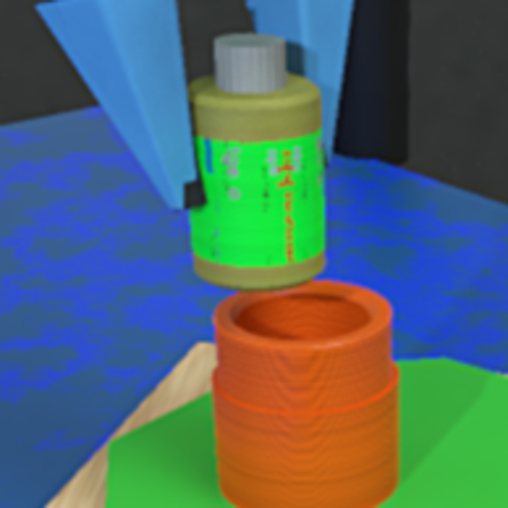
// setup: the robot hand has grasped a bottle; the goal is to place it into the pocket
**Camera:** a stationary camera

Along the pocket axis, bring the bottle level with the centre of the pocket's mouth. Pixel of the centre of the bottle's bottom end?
x=262, y=320
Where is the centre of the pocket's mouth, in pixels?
x=303, y=311
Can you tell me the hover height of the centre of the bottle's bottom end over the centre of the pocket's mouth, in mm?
15.3 mm
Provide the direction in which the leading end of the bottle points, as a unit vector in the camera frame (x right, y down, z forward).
[-0.02, 0.89, 0.46]
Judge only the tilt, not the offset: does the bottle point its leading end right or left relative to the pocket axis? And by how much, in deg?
0 degrees
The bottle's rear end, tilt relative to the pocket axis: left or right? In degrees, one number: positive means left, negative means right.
0
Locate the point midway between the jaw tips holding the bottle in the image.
x=253, y=188
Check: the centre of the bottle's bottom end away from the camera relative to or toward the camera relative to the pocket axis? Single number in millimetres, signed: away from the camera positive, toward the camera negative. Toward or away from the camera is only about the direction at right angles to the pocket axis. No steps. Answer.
-6.0
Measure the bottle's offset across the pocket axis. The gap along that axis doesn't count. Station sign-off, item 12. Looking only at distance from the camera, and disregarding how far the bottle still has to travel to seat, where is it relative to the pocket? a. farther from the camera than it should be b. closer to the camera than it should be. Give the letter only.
b
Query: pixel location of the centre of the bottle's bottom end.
x=260, y=271
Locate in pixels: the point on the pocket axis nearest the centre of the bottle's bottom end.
x=301, y=263
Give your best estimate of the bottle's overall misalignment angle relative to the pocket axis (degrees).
1 degree
